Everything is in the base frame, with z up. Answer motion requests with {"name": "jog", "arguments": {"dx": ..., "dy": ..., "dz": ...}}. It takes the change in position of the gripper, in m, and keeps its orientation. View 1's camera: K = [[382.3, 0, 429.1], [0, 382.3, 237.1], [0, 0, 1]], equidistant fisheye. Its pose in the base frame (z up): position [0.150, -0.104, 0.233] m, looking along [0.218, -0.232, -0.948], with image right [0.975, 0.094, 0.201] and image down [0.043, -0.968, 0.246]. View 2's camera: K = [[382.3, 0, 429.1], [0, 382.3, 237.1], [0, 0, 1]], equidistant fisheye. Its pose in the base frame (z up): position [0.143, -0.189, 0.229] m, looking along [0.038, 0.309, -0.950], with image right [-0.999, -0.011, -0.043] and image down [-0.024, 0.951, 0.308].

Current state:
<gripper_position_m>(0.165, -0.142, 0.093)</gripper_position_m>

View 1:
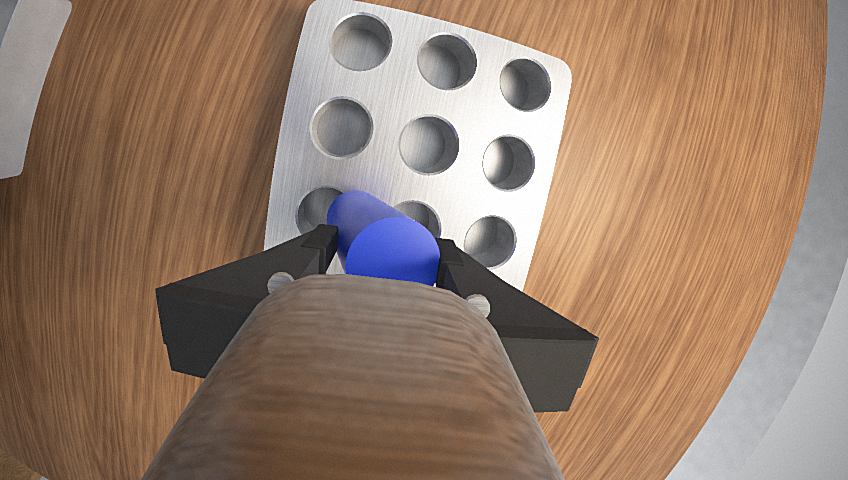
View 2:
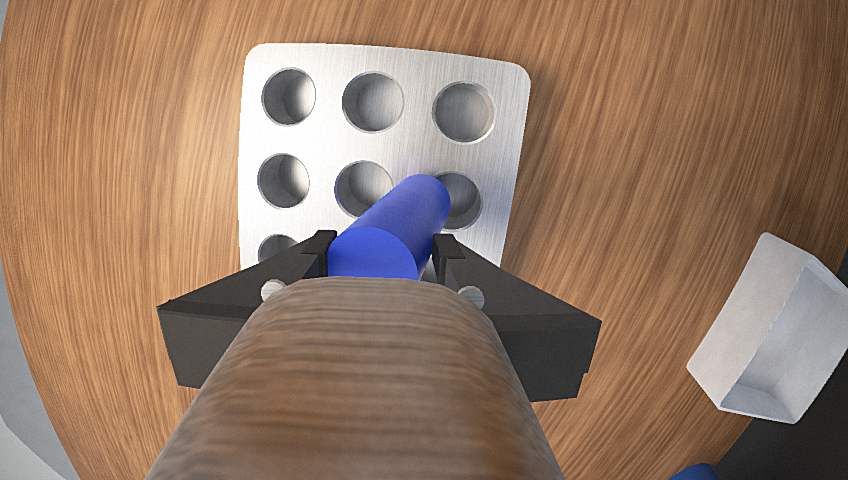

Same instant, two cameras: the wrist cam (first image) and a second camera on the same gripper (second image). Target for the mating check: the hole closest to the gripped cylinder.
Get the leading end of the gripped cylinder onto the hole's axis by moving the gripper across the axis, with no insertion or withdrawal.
{"name": "jog", "arguments": {"dx": -0.016, "dy": 0.000, "dz": 0.000}}
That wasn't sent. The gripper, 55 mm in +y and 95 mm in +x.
{"name": "jog", "arguments": {"dx": 0.095, "dy": 0.055, "dz": 0.000}}
